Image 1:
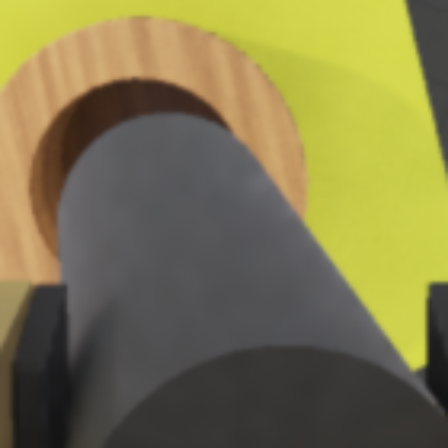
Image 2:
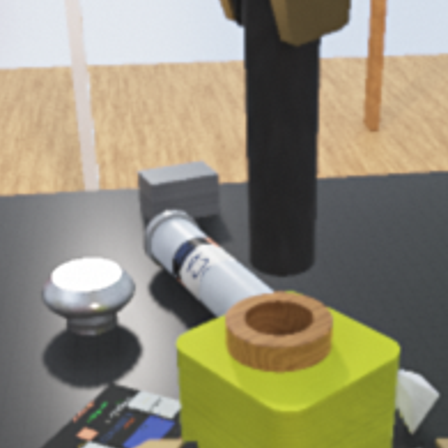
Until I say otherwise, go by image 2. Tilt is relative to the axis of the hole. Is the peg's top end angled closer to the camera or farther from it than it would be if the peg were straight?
It's angled closer to the camera.
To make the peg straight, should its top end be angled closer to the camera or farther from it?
It should be angled farther from the camera.
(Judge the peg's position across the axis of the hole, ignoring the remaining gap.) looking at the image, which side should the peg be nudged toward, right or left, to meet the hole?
left
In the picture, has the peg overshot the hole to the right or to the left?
It has overshot to the right.
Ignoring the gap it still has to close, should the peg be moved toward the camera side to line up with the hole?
No
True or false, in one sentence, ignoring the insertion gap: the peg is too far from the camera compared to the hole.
False, it is not too far from the camera.
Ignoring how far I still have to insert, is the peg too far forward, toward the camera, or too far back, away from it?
It's too far forward.
